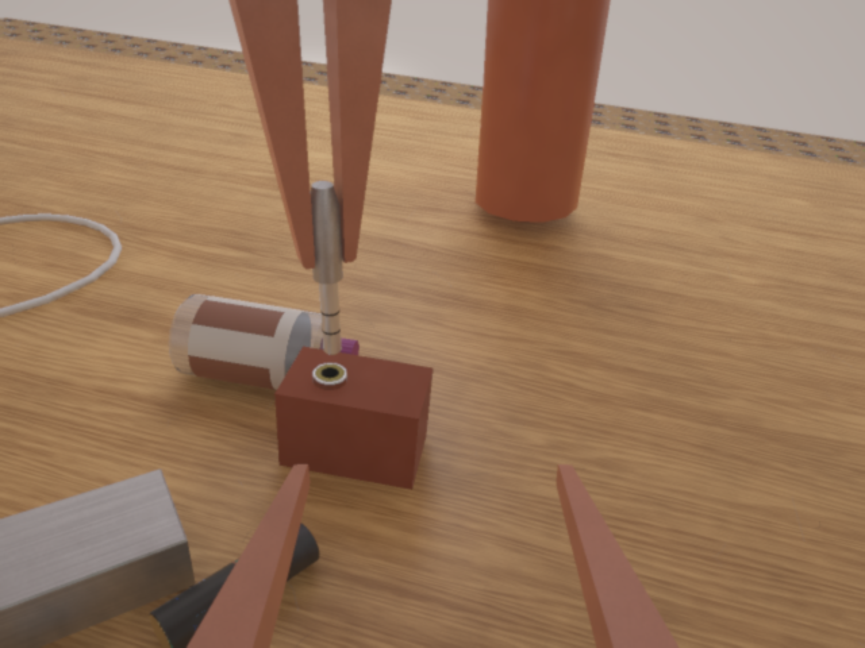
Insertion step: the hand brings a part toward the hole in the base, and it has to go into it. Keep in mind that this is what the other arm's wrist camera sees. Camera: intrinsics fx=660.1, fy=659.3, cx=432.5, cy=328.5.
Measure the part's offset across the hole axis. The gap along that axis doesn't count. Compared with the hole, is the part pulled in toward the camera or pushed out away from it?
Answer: Pulled in
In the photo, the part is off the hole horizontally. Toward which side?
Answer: The right side
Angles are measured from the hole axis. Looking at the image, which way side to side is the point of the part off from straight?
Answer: Right
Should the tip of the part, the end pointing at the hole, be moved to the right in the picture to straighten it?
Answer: No
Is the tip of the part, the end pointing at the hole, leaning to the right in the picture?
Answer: Yes
